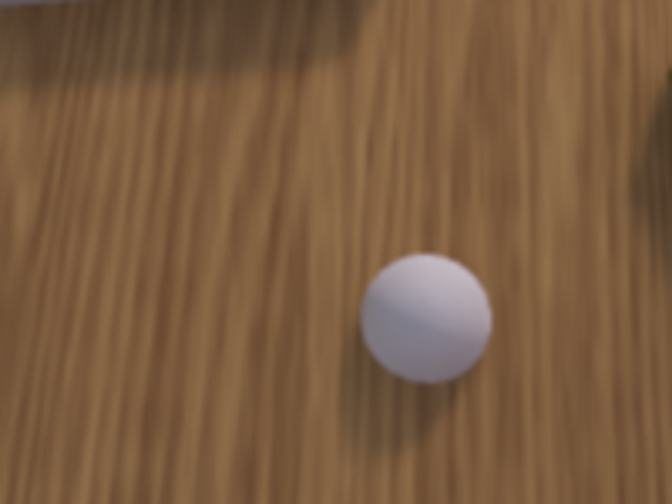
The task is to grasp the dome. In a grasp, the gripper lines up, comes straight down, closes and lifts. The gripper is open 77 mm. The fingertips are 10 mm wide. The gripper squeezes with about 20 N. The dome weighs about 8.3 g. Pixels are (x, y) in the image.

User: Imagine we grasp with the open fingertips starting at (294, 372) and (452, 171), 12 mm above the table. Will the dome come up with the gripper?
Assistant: No.
